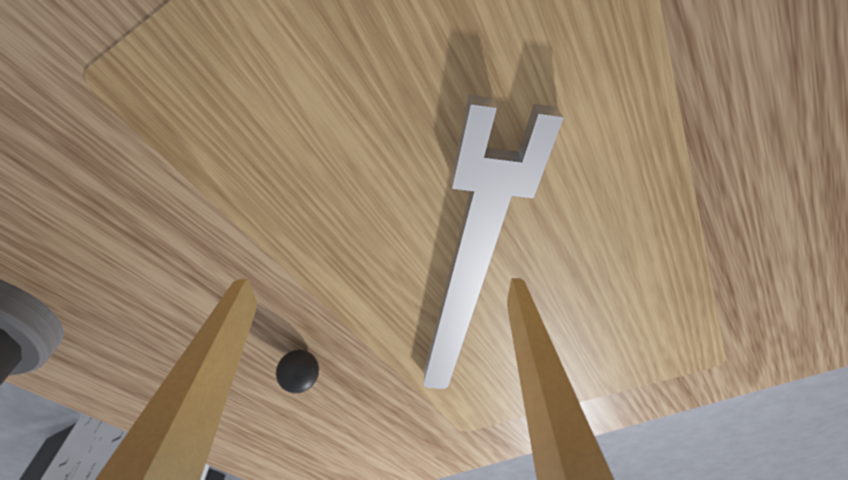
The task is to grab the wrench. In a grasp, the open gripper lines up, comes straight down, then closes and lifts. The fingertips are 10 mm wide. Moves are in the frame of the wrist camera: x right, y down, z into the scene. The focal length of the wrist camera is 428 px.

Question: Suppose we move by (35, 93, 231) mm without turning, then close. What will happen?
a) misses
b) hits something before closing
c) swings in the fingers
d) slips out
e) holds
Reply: c
